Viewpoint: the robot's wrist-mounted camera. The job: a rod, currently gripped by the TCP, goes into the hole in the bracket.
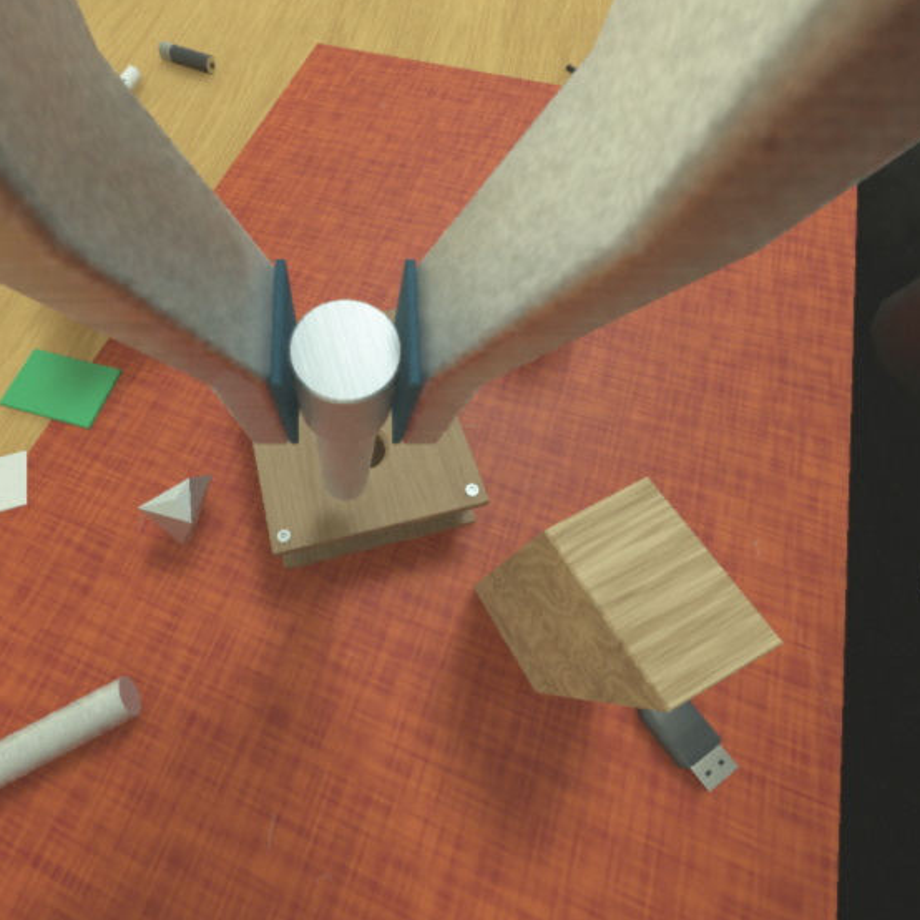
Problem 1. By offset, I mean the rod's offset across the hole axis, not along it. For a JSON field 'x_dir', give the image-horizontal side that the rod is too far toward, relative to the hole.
left
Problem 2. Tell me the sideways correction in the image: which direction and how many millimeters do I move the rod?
Right, 7.6 mm
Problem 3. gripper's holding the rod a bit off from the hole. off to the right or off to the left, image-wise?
to the left
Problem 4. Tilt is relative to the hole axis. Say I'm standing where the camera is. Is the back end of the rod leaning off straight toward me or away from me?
Toward
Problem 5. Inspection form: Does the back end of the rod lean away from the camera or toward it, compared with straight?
The back end leans 8° toward the camera.
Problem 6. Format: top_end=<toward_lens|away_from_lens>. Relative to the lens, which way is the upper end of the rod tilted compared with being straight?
top_end=toward_lens
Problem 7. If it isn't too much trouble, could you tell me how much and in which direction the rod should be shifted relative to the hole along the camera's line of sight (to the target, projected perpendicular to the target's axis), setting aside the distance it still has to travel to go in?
21.2 mm away from the camera
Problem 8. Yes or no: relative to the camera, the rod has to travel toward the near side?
No
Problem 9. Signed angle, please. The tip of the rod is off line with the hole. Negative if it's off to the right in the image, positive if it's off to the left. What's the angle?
2°
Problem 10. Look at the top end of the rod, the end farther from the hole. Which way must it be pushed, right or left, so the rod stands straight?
Left
